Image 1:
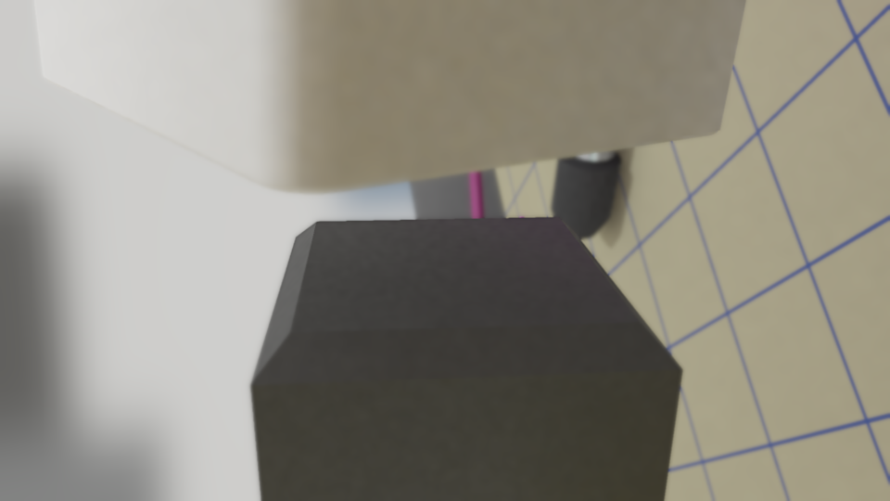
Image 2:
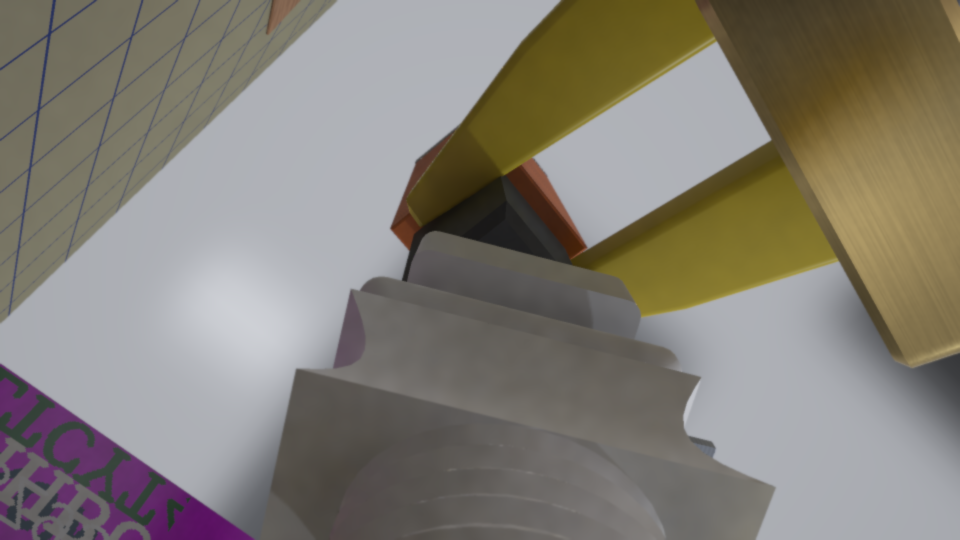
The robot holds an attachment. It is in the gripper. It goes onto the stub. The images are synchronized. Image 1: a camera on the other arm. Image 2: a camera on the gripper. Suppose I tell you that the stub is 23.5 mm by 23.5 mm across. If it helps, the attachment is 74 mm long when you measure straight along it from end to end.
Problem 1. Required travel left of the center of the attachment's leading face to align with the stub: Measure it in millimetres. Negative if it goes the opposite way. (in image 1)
-4.8

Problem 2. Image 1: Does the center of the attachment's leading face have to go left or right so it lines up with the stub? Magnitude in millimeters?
Right, 4.8 mm

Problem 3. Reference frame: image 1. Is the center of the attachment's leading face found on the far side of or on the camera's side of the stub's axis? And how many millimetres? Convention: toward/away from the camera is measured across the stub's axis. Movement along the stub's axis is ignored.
Far side, 3.1 mm

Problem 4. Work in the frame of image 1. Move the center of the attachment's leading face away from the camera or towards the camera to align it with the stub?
Towards

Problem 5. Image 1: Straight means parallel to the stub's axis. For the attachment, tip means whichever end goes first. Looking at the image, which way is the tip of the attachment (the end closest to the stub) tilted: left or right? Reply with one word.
left

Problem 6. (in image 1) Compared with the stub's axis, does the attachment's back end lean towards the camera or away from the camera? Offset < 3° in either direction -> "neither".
neither
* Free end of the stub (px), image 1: (451, 262)
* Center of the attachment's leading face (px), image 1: (379, 104)
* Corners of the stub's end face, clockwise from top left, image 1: (316, 220), (558, 216), (639, 321), (289, 332)
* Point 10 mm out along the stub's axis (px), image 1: (453, 115)
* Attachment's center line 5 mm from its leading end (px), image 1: (382, 26)
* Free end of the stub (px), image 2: (496, 297)
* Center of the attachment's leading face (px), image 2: (500, 350)
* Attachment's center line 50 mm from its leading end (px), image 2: (502, 521)
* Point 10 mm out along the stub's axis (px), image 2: (498, 317)
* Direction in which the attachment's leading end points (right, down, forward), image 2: [0.02, -0.24, 0.97]
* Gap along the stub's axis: 10.1 mm
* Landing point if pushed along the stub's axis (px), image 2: (498, 328)
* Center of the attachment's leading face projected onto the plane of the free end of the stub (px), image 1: (381, 247)

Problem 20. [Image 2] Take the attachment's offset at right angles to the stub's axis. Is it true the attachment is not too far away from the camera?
No

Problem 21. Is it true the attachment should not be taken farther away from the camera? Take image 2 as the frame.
Yes
